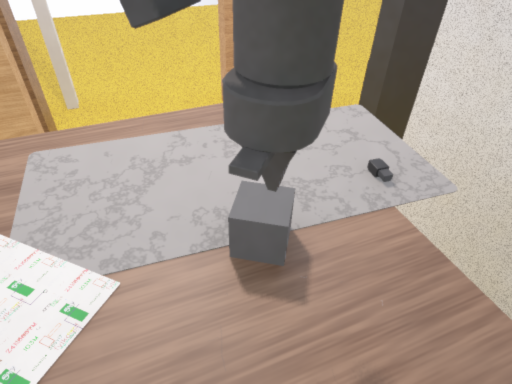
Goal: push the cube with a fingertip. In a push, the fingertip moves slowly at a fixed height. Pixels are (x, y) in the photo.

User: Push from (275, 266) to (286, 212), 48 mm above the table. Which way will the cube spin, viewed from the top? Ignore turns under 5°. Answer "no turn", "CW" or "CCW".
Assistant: CCW
